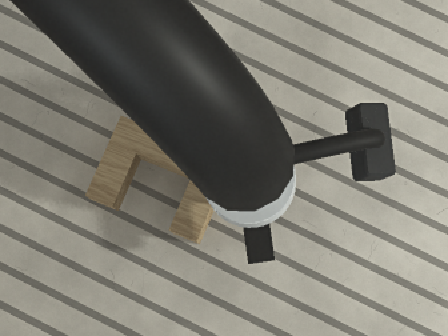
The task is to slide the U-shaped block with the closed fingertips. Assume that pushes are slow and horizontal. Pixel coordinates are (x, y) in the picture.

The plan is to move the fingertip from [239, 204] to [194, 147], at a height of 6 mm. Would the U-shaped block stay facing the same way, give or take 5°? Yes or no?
No
